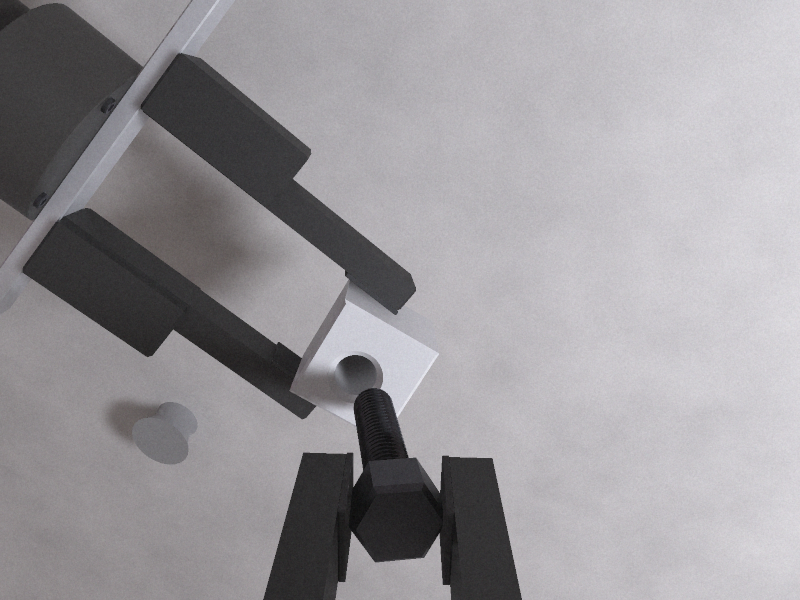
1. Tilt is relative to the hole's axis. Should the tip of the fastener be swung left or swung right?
It should be swung right.

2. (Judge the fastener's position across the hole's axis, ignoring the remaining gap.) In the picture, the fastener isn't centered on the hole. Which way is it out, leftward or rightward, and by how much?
Rightward, 6 mm

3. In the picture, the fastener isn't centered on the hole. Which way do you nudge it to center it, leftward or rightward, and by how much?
Leftward, 6 mm

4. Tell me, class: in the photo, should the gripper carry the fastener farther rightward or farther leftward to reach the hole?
It should carry it farther leftward.

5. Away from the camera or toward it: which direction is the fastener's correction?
Toward the camera.
